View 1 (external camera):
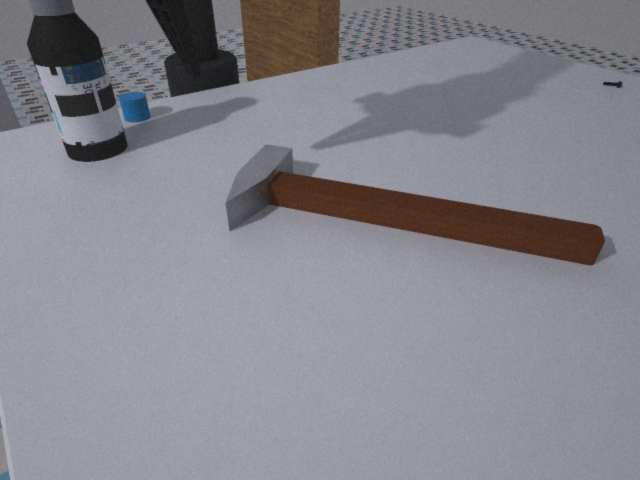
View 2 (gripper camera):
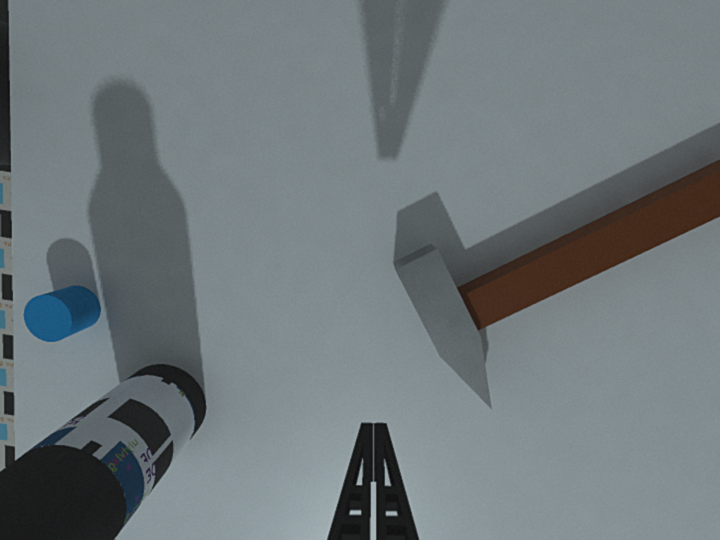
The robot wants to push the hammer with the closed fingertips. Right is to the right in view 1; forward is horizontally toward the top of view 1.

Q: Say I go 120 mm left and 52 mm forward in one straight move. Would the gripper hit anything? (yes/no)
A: yes
